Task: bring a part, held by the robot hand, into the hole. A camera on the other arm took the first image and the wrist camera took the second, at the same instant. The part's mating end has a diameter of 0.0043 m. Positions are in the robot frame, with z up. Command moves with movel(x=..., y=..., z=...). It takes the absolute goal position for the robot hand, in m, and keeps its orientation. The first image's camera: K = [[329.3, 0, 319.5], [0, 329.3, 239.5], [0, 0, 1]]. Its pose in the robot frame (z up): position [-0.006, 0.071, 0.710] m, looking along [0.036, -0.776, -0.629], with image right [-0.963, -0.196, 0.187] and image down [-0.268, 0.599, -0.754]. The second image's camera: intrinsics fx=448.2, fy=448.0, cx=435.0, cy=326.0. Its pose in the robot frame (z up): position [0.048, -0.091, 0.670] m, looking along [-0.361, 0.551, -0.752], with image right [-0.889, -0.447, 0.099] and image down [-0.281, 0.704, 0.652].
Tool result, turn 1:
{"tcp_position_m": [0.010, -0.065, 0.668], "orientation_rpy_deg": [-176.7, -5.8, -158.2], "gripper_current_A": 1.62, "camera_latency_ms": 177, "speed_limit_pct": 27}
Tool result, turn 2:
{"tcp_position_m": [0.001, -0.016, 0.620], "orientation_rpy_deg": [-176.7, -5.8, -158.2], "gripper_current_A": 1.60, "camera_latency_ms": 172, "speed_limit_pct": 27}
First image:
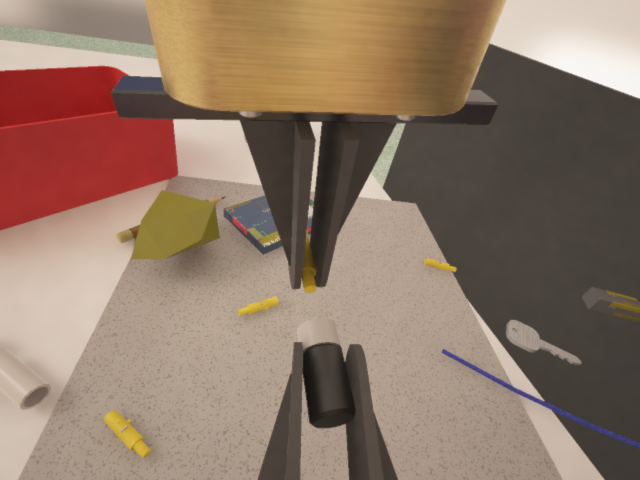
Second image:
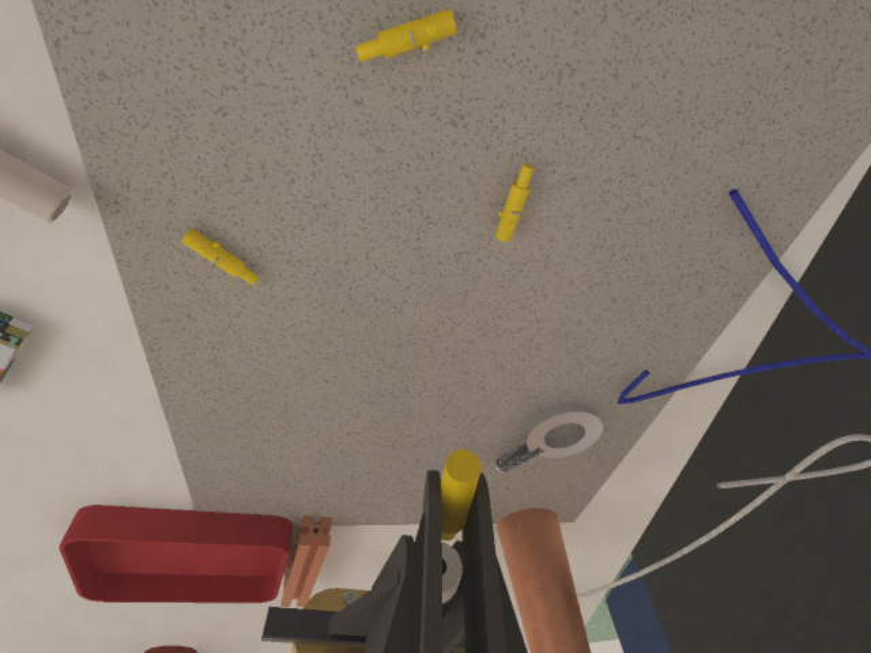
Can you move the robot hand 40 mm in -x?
movel(x=-0.039, y=-0.016, z=0.620)

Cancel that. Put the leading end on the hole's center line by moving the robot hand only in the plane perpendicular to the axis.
movel(x=0.002, y=-0.016, z=0.622)
